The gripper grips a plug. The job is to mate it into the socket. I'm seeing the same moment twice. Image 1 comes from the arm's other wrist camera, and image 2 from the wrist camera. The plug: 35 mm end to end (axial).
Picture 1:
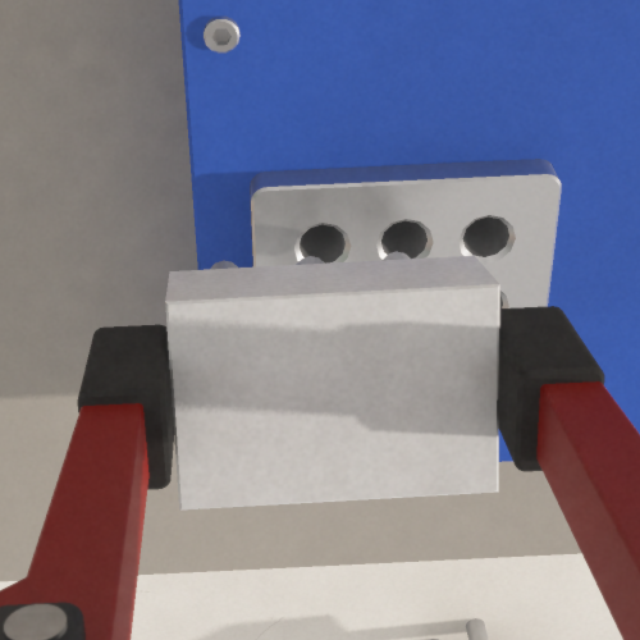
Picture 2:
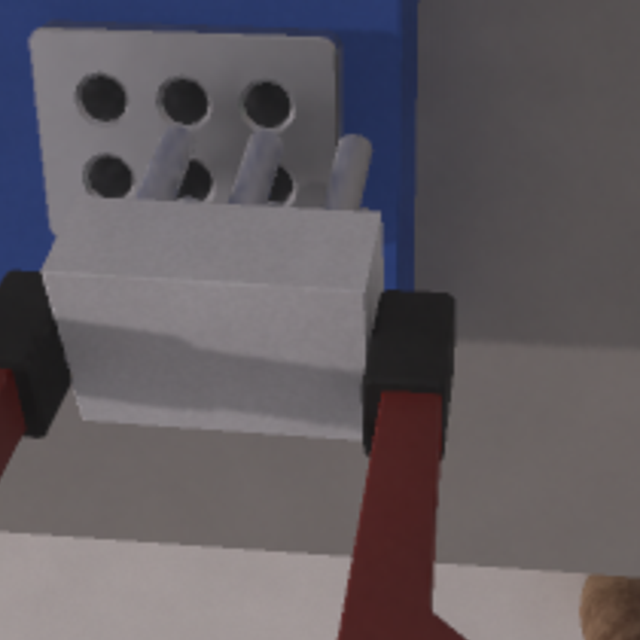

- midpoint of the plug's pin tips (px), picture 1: (312, 314)
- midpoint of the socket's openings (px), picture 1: (403, 278)
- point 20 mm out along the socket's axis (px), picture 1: (423, 358)
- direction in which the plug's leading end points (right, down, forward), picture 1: [-0.03, -0.26, 0.96]
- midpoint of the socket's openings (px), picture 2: (186, 144)
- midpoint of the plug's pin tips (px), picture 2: (270, 180)
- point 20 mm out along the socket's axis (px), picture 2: (148, 190)
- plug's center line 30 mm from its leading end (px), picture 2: (223, 331)
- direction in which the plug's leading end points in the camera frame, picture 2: [0.12, -0.68, 0.73]
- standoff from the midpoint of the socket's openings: 10 mm
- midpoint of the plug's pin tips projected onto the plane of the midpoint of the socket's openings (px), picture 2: (284, 157)
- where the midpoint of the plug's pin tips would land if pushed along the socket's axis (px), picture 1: (307, 275)

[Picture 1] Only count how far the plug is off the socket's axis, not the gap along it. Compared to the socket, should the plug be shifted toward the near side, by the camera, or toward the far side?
Toward the far side, 4 mm.

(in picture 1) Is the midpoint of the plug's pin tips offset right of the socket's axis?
no

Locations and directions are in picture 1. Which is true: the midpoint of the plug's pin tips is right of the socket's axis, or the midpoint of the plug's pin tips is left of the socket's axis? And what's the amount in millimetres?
left, 14 mm

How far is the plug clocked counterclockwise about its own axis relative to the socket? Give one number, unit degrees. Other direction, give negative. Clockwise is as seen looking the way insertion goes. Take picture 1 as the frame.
0.0

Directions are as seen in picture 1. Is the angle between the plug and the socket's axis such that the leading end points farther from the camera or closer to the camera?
farther

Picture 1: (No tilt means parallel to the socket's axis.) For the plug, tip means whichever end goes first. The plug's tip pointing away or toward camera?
away

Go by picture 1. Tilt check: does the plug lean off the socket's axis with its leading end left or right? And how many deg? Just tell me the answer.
left, 3.7 degrees
